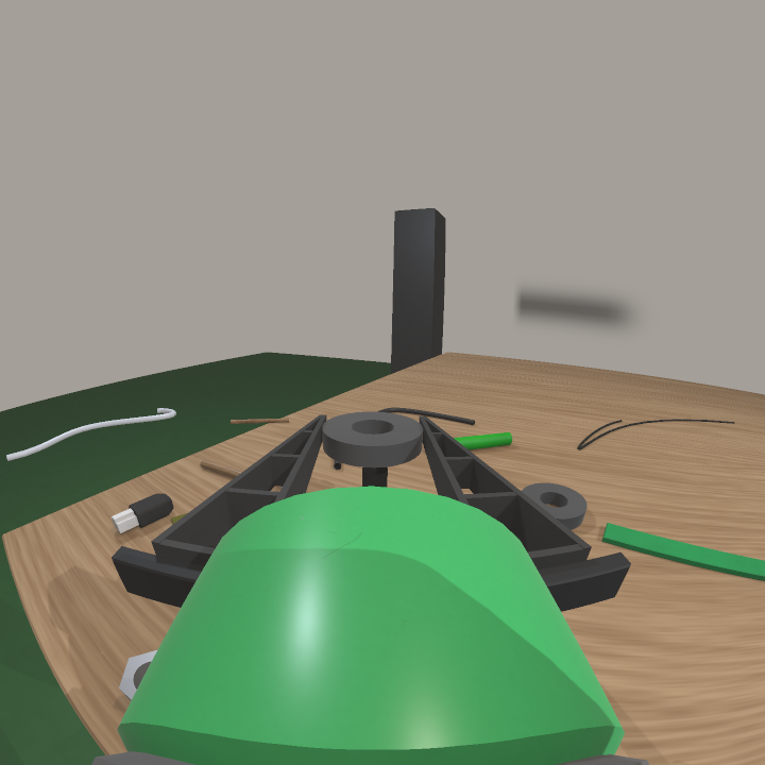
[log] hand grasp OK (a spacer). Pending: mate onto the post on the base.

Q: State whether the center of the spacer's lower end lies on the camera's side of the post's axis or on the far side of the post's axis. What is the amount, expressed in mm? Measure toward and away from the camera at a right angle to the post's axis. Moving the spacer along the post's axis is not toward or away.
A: 0.1 mm to the far side
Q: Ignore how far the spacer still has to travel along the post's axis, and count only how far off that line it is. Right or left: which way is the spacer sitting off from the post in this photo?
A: left
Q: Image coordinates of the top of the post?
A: (375,468)
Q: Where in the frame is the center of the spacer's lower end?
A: (372,446)
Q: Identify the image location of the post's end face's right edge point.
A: (387,468)
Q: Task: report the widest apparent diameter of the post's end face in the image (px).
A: 25
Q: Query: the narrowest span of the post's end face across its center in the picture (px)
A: 11
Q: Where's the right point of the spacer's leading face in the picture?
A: (421,446)
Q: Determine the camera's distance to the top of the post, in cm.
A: 17.7 cm
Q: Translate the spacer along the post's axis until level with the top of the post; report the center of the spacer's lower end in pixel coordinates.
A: (372,468)
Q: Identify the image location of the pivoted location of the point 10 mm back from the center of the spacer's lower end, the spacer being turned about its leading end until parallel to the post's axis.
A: (372,427)
